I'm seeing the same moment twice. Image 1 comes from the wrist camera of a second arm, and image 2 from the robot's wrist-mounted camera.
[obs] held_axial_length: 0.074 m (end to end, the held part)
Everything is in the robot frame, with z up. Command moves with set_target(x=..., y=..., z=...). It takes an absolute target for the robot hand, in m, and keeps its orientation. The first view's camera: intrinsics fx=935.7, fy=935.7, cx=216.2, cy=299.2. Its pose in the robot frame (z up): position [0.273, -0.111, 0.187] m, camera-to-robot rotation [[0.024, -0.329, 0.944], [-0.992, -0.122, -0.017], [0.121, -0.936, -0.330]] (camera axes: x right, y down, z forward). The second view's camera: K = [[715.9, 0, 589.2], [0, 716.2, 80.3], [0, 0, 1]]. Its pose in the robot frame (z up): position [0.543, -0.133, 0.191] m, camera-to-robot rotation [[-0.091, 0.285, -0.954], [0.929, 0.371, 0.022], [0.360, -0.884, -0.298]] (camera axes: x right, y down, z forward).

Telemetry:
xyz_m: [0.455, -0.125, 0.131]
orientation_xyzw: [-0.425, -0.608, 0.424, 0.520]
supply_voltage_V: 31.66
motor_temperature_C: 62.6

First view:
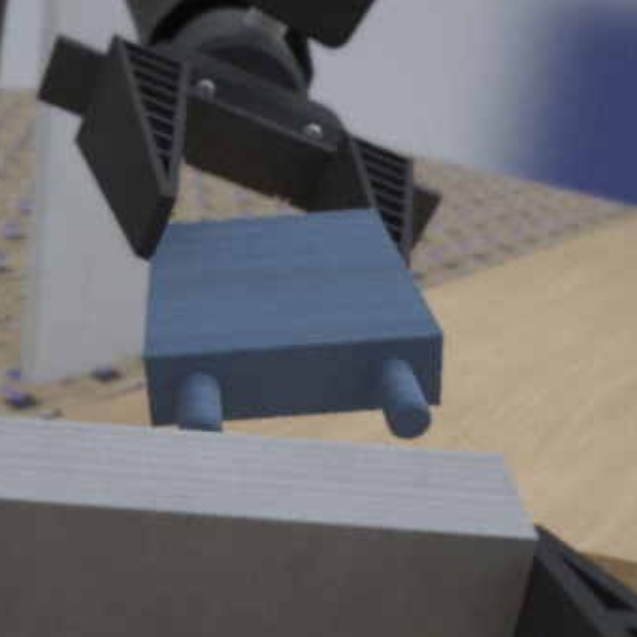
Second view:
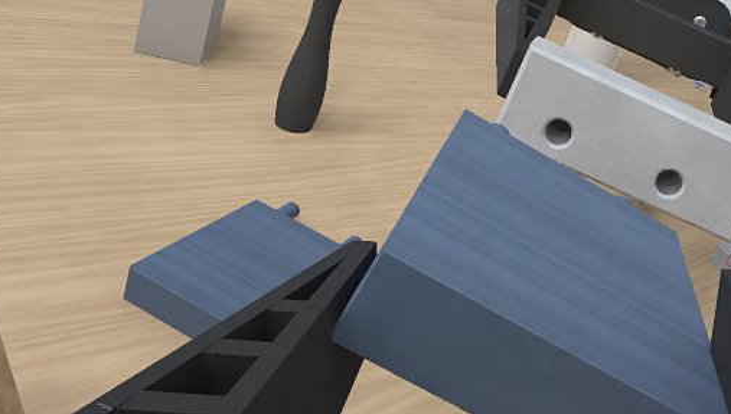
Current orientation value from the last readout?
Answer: [-0.425, -0.608, 0.424, 0.520]
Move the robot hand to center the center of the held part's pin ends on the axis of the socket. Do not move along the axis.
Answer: set_target(x=0.455, y=-0.112, z=0.130)
